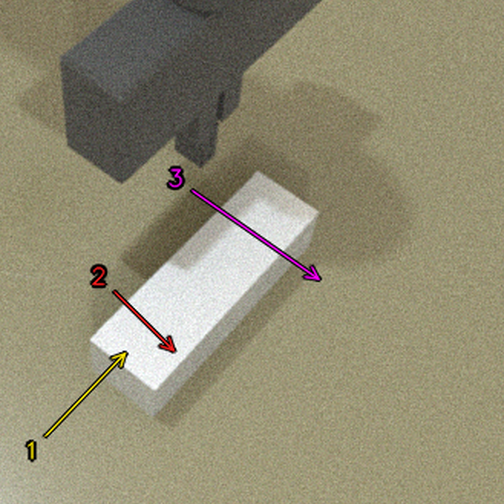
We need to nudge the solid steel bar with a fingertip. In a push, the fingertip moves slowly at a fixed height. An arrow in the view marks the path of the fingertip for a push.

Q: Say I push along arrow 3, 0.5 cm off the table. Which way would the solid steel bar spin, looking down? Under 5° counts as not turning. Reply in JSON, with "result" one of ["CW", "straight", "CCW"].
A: {"result": "CW"}
